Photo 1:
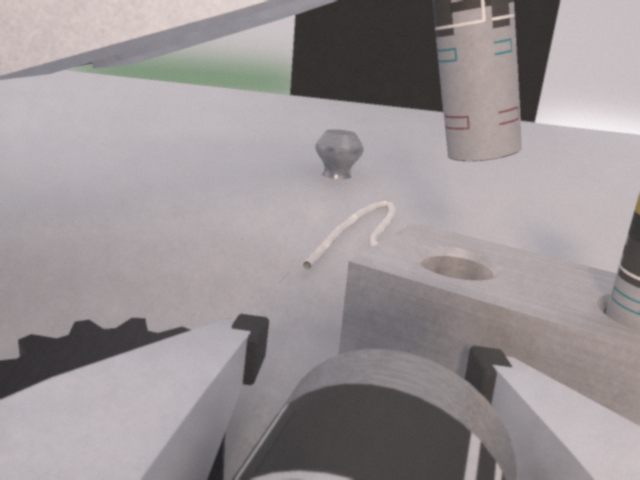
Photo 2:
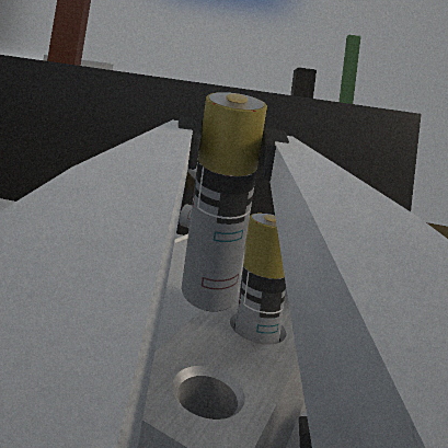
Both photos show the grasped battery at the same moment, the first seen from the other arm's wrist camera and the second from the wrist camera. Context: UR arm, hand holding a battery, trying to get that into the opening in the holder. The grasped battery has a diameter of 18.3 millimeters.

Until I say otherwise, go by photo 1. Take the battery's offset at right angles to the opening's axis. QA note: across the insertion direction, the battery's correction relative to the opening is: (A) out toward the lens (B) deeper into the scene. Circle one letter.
A

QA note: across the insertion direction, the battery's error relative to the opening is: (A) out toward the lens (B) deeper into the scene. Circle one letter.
B

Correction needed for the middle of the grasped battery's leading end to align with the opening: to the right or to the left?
Left

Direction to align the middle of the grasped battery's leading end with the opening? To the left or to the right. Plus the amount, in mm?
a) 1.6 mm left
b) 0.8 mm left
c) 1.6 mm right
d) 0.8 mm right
a
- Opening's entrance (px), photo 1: [458, 262]
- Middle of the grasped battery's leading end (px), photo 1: [484, 153]
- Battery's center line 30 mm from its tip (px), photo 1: [474, 30]
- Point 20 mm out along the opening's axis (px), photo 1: [471, 190]
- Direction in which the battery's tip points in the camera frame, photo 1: [0.16, 0.94, 0.31]
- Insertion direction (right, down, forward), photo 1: [-0.08, 0.94, 0.34]
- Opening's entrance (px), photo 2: [208, 390]
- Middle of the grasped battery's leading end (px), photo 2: [209, 290]
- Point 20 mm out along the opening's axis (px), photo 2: [217, 325]
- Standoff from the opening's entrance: 28.9 mm
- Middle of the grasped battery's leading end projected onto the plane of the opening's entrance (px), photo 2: [196, 382]
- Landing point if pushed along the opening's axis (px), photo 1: [465, 258]

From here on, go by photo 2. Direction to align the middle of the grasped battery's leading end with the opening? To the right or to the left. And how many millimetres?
Right, 4.0 mm

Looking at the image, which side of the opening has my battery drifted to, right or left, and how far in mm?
Left, 4.0 mm

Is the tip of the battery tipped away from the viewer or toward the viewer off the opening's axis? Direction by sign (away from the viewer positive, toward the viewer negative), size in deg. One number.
14

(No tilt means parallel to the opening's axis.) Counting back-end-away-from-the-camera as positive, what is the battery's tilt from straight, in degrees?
-14 degrees
